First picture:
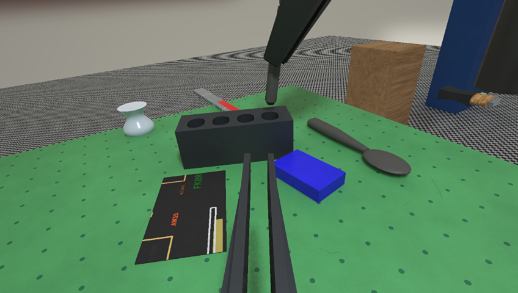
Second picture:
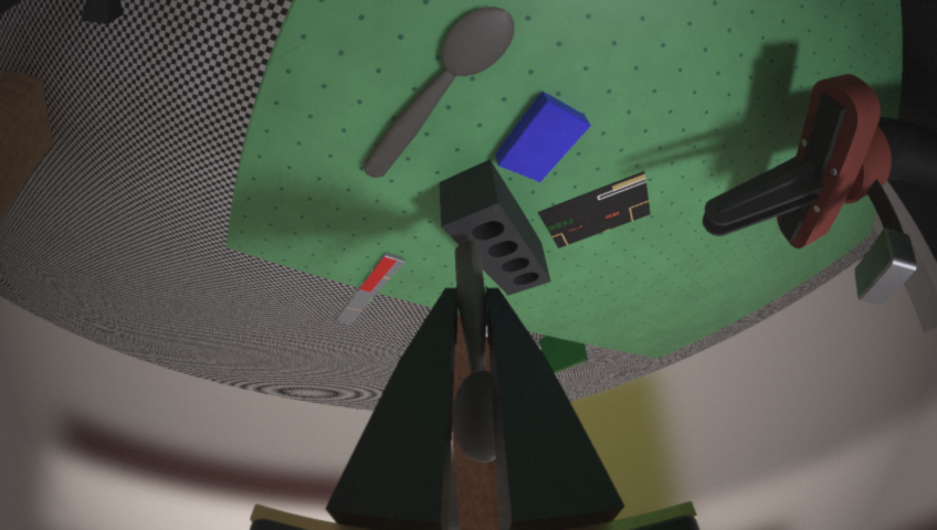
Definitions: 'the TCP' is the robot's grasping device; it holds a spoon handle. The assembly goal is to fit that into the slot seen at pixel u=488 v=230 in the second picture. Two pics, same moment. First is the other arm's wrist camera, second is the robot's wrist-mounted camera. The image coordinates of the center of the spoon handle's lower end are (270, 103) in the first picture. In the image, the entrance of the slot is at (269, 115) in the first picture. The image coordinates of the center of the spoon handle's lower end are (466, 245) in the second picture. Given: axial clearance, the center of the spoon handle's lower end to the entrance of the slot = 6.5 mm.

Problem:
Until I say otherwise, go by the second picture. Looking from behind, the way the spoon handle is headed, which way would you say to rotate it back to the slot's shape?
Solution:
Counterclockwise.
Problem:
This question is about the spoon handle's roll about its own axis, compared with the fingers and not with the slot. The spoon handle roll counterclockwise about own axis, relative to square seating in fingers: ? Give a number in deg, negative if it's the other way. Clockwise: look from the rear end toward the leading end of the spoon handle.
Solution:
23
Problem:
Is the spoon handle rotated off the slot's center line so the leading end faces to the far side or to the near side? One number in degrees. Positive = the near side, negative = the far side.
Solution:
-9
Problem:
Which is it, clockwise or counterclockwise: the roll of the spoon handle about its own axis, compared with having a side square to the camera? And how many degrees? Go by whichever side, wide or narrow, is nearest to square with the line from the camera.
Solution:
Counterclockwise, 19 deg
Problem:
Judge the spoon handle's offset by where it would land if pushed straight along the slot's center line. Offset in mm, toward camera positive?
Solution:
-3.0 mm
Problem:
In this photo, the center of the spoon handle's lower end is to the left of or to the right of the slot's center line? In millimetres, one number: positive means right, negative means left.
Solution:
-13.7
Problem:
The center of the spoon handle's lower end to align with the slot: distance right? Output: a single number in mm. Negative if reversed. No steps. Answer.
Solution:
13.7
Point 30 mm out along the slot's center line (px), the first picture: (268, 83)
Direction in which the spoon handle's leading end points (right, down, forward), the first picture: [-0.08, 0.84, 0.54]
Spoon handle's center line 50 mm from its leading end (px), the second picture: (473, 315)
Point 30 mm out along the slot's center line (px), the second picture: (494, 273)
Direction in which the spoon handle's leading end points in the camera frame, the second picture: [-0.07, -0.74, 0.67]
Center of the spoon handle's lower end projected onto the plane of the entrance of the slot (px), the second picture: (465, 236)
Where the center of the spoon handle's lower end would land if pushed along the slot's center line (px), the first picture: (270, 109)
